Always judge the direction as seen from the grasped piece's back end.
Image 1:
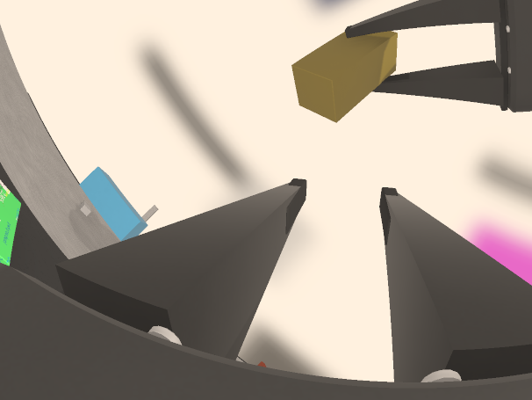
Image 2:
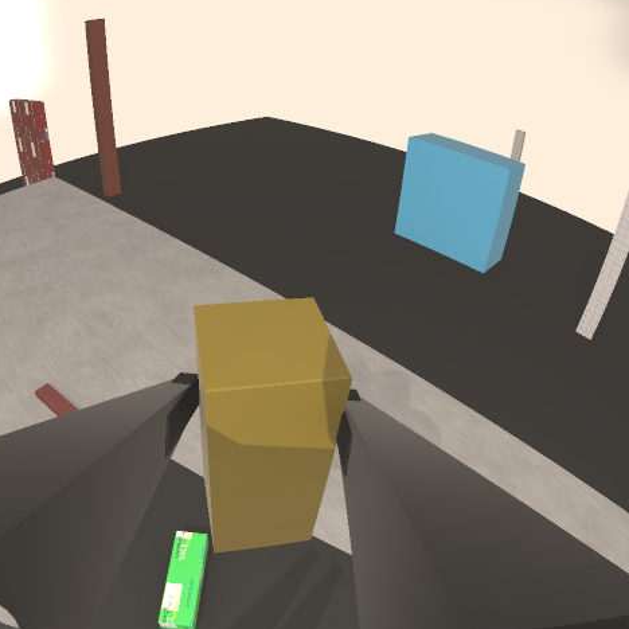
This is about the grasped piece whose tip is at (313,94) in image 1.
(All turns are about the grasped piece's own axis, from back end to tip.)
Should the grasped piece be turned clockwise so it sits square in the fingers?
Yes
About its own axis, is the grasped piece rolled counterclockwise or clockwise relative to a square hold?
Counterclockwise
